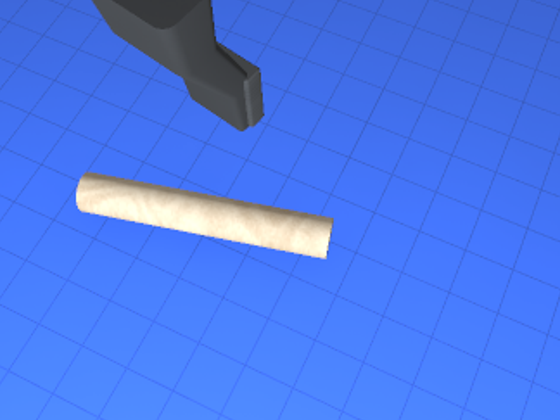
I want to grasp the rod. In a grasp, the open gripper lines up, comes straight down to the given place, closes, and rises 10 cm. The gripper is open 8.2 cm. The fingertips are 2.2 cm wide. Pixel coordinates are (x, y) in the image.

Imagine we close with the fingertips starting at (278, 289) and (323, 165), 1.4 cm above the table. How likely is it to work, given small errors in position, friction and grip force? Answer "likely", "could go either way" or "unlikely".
could go either way
